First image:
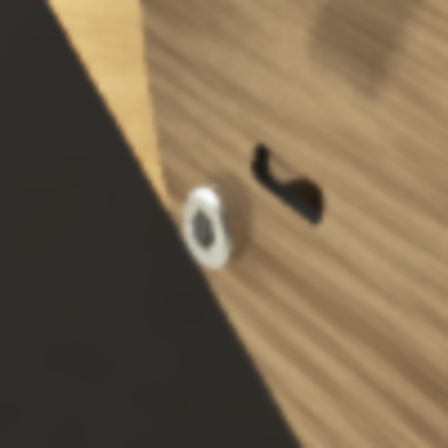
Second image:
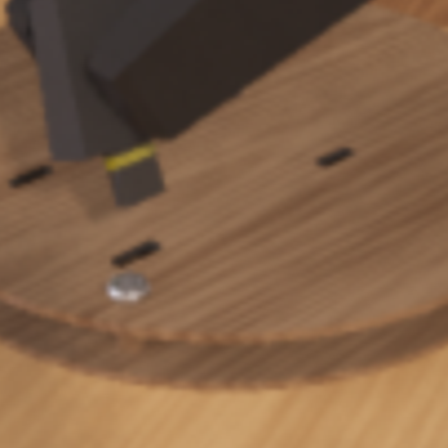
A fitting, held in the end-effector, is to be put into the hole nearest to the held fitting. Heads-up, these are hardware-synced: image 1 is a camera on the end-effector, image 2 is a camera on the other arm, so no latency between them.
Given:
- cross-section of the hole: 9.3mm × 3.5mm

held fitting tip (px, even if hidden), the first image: (139, 248)
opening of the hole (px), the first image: (287, 184)
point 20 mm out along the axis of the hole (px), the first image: (68, 231)
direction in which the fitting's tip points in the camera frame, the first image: [0.78, 0.23, 0.59]
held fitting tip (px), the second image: (142, 200)
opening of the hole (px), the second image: (136, 253)
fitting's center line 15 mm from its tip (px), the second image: (117, 104)
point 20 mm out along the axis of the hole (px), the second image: (131, 145)
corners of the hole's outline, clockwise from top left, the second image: (107, 260), (152, 238), (165, 247), (120, 269)
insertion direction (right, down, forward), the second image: [-0.01, 0.82, 0.57]
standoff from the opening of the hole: 12.5 mm
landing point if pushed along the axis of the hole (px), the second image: (144, 267)
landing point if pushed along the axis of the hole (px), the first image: (272, 219)
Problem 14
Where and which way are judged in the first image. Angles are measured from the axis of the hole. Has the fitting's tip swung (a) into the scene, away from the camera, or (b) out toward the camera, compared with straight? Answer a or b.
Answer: a
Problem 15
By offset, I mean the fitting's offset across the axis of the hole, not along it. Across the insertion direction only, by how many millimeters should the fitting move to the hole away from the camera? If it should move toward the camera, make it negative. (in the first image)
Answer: -3.1 mm
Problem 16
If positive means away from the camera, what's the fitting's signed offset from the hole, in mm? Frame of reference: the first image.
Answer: +3.1 mm
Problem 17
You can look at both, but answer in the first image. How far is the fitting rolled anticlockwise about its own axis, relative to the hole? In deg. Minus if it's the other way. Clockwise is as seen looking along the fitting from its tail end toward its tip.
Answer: +1
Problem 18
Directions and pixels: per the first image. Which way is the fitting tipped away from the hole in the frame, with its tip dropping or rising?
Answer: dropping
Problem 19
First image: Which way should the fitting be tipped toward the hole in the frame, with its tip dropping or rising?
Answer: rising
